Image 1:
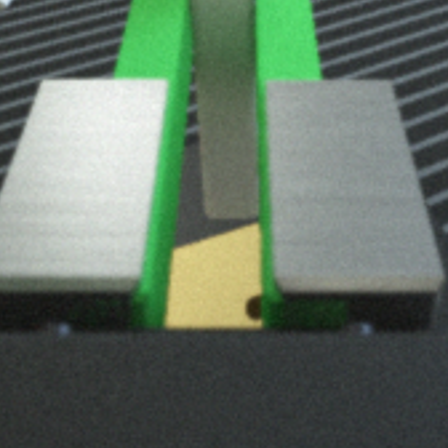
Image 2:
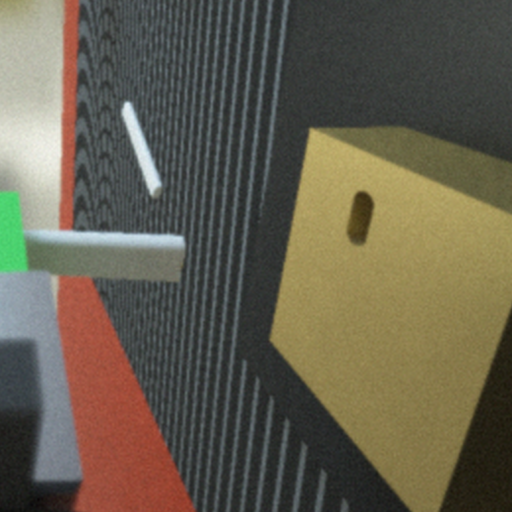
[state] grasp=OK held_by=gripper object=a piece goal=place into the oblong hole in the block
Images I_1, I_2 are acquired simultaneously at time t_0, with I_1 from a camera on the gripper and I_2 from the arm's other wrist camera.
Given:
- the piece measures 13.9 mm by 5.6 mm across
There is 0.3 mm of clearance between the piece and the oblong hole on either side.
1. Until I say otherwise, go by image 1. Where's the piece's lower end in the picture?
(233, 208)
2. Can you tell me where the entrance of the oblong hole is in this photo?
(270, 303)
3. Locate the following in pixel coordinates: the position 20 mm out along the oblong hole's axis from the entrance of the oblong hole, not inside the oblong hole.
(271, 256)
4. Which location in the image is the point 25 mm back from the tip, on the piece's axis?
(228, 124)
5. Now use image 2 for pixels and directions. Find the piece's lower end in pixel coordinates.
(179, 259)
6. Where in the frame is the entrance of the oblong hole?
(359, 218)
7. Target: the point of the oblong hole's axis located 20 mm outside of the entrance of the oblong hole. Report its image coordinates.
(278, 220)
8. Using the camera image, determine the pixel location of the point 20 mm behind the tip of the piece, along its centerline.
(97, 255)
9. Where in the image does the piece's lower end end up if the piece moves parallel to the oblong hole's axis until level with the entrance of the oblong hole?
(352, 256)
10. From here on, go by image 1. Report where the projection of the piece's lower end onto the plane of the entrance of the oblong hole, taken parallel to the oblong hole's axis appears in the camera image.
(234, 317)
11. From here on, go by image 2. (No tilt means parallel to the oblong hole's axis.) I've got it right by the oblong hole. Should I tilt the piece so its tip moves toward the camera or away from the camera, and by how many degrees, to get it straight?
Tip away from the camera, 6°
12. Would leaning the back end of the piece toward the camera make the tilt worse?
No
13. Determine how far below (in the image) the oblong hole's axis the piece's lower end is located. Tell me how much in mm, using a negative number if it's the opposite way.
9.0
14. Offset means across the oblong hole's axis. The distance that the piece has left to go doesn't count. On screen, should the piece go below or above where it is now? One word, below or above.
above
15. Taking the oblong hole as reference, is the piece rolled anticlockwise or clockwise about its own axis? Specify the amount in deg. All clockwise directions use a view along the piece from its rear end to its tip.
18 degrees clockwise
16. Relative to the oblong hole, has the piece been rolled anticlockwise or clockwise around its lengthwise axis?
clockwise
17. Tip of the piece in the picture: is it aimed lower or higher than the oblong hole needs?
lower
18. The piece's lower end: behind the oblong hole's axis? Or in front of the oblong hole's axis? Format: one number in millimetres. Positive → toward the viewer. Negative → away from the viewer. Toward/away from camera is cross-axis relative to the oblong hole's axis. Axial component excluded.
-5.0
